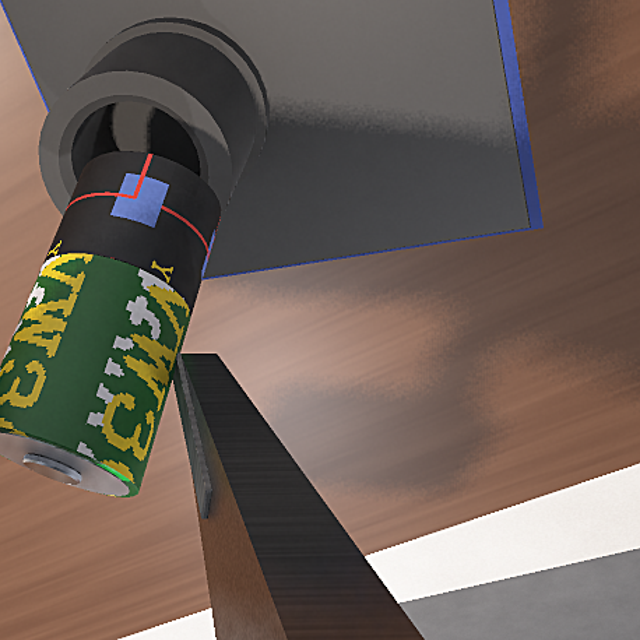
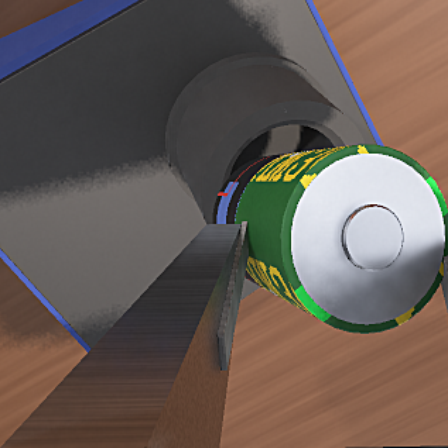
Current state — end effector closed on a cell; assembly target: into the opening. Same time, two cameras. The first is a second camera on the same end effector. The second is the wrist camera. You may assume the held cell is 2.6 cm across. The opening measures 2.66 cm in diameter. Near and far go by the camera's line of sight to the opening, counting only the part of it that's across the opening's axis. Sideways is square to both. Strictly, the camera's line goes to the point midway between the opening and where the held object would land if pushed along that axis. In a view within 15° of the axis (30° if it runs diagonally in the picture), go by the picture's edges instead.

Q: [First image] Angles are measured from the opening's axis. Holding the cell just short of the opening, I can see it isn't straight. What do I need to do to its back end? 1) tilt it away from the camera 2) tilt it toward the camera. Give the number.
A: 2
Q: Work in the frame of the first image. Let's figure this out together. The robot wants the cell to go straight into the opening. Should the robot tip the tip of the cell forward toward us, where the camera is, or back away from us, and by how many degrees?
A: Back away from us, 24 degrees.
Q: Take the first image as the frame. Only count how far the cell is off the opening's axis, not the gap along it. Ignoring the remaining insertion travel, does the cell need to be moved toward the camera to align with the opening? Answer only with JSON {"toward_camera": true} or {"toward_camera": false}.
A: {"toward_camera": false}
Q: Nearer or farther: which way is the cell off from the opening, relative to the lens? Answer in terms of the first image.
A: Nearer
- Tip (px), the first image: (149, 197)
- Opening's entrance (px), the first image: (130, 170)
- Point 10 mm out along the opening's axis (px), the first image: (114, 193)
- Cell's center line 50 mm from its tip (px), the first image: (53, 465)
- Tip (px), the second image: (274, 218)
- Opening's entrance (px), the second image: (288, 183)
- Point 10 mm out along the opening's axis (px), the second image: (305, 204)
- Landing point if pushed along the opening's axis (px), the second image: (258, 194)
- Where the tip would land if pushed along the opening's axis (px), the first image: (166, 171)
